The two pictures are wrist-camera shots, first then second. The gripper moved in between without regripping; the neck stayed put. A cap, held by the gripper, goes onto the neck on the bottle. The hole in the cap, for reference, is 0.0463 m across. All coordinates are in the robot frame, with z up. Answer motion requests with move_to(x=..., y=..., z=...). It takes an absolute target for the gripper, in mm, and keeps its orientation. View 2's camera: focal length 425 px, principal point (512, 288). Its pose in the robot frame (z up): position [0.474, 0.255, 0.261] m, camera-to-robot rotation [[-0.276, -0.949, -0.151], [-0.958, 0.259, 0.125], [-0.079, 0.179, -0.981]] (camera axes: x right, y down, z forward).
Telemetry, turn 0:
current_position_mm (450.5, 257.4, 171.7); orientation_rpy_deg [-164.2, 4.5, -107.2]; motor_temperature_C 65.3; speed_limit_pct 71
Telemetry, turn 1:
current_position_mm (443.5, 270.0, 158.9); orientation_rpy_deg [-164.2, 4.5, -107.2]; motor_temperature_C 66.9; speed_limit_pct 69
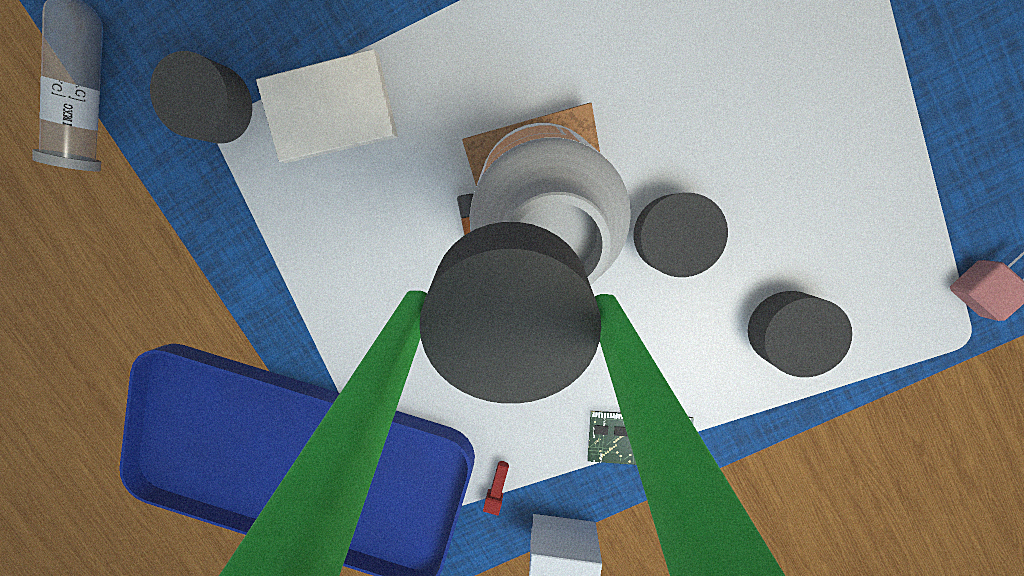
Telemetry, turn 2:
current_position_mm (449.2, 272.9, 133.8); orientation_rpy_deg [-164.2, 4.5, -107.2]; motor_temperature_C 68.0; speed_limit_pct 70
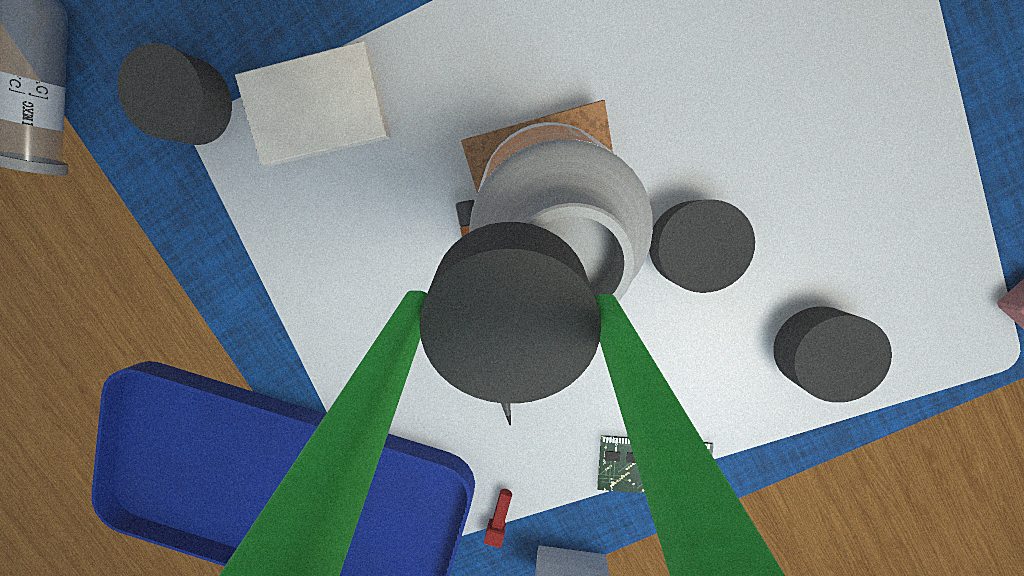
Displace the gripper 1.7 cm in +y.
move_to(x=449.2, y=289.9, z=133.8)

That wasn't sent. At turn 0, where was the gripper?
(450.5, 257.4, 171.7)

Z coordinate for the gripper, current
133.8
